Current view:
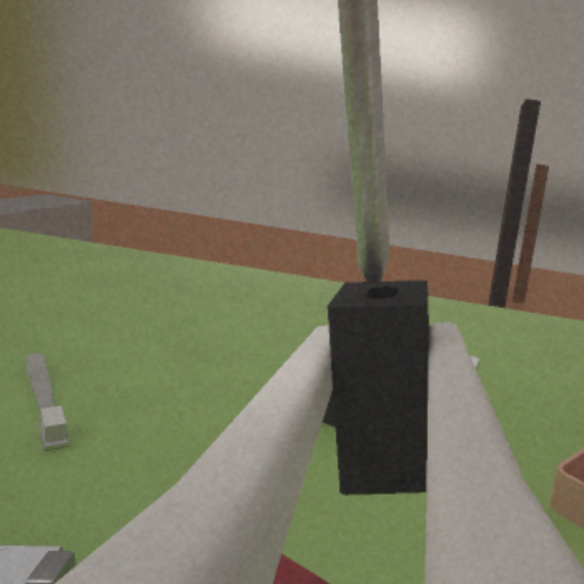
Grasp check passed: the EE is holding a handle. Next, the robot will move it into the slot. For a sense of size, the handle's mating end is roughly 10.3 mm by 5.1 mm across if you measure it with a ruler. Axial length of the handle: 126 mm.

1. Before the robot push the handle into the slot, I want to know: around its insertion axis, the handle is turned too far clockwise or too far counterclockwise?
Too far clockwise
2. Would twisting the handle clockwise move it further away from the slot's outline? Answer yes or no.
Yes
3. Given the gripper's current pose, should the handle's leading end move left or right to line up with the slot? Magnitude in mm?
1.2 mm right
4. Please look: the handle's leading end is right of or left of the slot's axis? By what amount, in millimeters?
1.2 mm left
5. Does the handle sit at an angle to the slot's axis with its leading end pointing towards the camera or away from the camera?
Away
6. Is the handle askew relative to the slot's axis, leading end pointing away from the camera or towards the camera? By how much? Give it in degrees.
19.9 deg away
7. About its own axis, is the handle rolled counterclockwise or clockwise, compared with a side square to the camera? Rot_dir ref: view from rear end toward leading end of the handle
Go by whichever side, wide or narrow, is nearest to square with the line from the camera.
Clockwise
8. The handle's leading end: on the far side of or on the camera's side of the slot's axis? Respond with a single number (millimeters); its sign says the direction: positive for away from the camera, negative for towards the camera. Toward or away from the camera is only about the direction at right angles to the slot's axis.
2.3
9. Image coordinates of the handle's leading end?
[375, 276]
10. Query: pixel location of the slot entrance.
[381, 292]
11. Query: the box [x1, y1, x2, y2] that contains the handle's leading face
[366, 268, 384, 283]
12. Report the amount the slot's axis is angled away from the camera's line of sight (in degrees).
77.7
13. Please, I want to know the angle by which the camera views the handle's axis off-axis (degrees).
59.4
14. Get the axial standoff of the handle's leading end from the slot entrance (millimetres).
3.0
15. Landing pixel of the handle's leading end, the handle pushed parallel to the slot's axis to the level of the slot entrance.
[376, 290]
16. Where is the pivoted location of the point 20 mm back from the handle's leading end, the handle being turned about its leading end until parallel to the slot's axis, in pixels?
[370, 179]
